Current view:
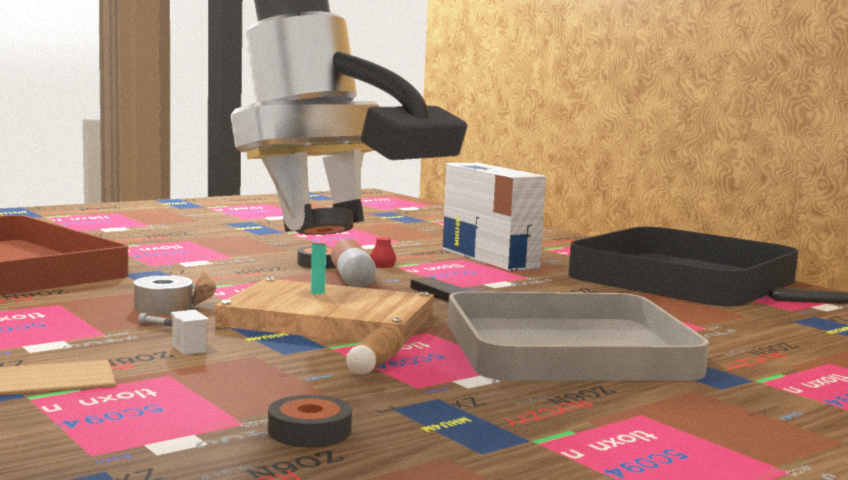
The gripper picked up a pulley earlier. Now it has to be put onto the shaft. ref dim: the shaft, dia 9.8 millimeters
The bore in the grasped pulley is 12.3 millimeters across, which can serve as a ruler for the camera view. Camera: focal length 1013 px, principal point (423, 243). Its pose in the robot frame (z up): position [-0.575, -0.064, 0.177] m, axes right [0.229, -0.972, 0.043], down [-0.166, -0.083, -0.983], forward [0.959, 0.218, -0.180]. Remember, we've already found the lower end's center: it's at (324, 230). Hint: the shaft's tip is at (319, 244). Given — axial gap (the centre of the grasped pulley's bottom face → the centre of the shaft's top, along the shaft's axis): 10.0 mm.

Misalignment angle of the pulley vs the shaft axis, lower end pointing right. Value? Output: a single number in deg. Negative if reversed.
+6

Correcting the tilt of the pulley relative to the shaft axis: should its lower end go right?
No

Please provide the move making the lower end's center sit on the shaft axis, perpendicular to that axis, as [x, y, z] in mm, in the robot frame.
[0.0, 3.8, 0.0]

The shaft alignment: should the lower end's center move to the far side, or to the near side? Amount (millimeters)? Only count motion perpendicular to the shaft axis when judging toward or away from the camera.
Hard to tell from this view: somewhere between 10.0 mm to the near side and 6.0 mm to the far side. I'd look again from closer, or from another side.

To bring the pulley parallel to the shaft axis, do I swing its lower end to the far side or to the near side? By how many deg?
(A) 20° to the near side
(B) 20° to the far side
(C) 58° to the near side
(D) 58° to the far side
B

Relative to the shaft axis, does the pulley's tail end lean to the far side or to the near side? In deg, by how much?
Far side, 20°

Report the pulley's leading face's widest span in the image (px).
58 px

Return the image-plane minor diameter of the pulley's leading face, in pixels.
10 px

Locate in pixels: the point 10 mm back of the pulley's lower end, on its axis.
(323, 215)

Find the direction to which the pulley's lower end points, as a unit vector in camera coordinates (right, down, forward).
[0.09, 0.98, -0.15]

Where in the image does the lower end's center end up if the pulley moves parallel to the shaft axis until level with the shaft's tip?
(324, 244)

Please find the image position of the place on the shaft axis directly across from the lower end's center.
(319, 229)

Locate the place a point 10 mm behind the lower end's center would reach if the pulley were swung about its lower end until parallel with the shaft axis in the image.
(325, 215)
